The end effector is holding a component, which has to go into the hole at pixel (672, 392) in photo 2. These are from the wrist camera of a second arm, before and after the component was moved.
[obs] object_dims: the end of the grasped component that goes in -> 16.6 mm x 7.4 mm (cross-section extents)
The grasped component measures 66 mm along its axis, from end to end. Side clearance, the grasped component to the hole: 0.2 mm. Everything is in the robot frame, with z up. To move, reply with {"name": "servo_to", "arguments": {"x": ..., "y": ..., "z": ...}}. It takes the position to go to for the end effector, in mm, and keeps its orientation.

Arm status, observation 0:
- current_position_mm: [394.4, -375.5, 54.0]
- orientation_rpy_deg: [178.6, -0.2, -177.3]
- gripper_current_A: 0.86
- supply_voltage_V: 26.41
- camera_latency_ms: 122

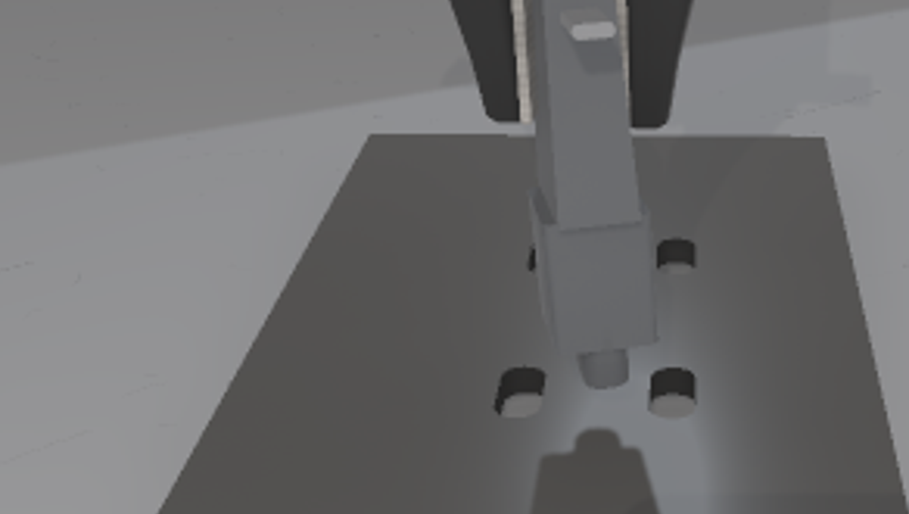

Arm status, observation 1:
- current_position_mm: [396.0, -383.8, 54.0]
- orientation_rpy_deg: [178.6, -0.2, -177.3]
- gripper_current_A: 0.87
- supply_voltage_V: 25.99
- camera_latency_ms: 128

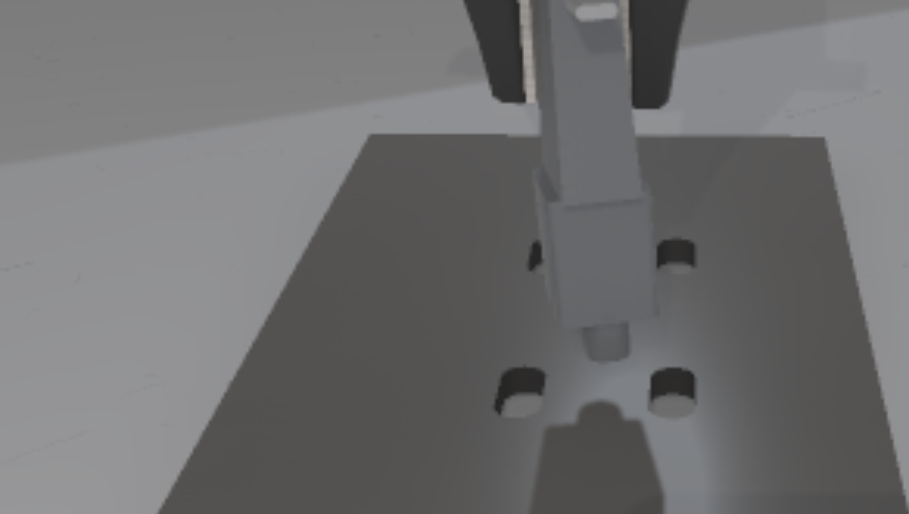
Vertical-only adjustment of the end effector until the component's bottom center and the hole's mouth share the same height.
{"name": "servo_to", "arguments": {"x": 396.0, "y": -383.8, "z": 45.1}}
